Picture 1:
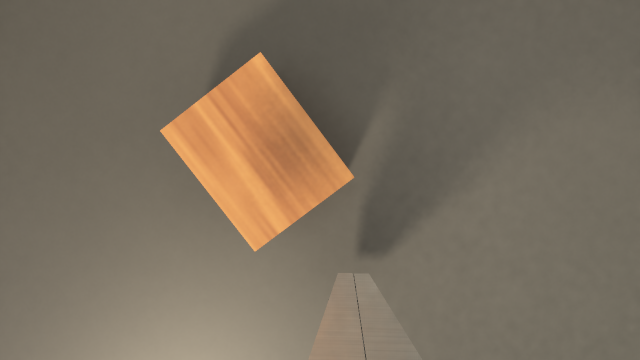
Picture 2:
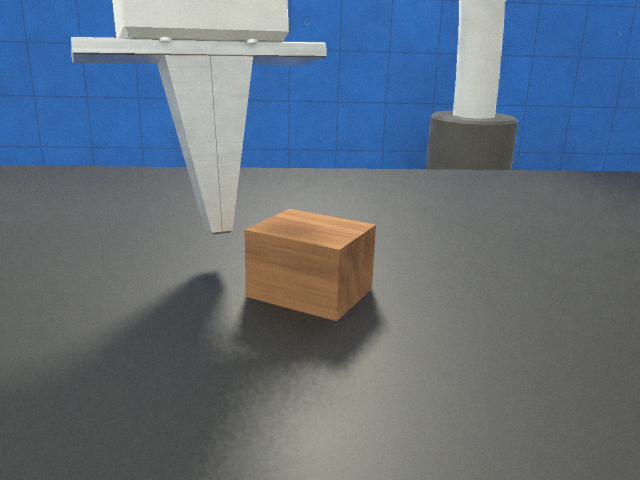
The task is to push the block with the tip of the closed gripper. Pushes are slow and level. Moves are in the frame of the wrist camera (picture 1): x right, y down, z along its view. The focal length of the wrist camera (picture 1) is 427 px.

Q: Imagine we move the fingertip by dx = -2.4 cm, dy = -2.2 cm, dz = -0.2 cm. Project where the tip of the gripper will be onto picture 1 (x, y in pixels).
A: (267, 218)

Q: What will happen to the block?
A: It slides, and turns clockwise by about 15° (seen from above).
